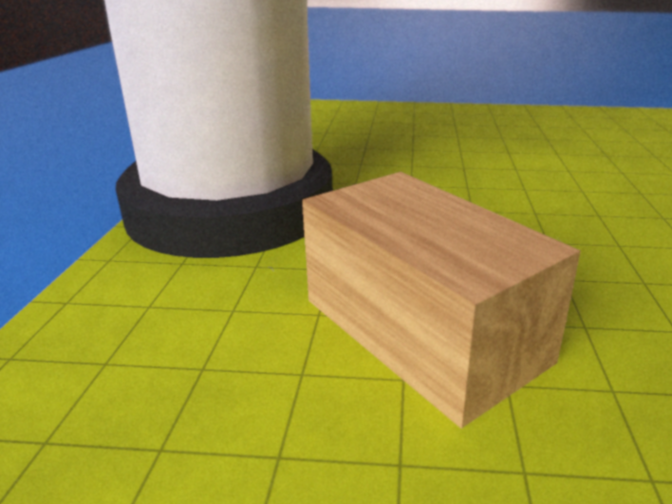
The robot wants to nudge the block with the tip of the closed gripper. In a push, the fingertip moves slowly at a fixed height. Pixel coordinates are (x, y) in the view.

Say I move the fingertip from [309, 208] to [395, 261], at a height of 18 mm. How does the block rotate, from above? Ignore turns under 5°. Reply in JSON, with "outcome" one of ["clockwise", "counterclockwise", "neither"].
{"outcome": "neither"}
